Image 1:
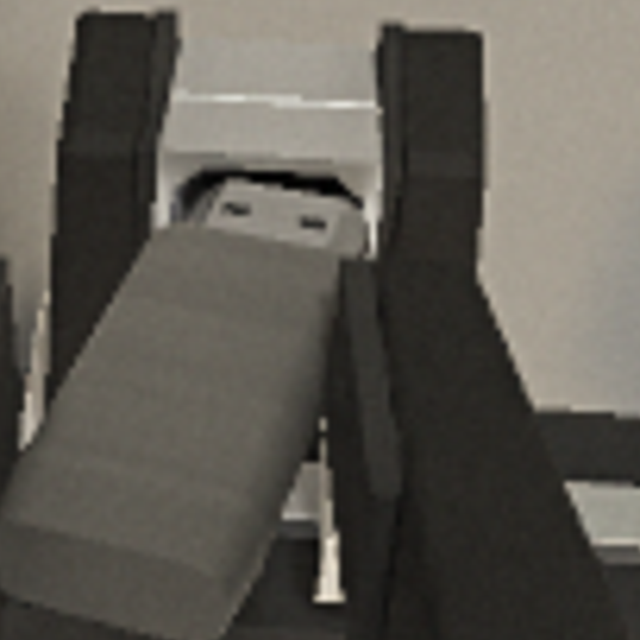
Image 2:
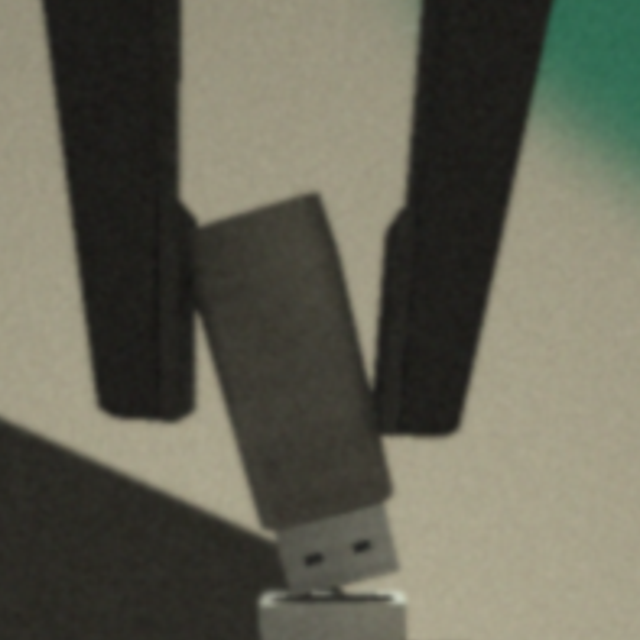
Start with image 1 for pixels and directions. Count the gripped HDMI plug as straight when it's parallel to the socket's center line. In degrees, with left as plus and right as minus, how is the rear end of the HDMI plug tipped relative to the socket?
+14°

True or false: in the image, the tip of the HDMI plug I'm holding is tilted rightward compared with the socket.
True

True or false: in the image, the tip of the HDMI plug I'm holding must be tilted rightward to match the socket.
False

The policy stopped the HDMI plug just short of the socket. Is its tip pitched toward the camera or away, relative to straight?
Its tip is pitched toward the camera.

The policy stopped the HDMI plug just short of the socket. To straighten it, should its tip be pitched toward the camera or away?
Its tip should be pitched away from the camera.

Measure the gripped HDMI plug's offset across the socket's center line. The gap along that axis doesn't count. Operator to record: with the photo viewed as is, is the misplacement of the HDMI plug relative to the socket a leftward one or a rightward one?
Rightward

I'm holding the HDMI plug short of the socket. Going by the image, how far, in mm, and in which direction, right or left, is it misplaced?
1.7 mm, right
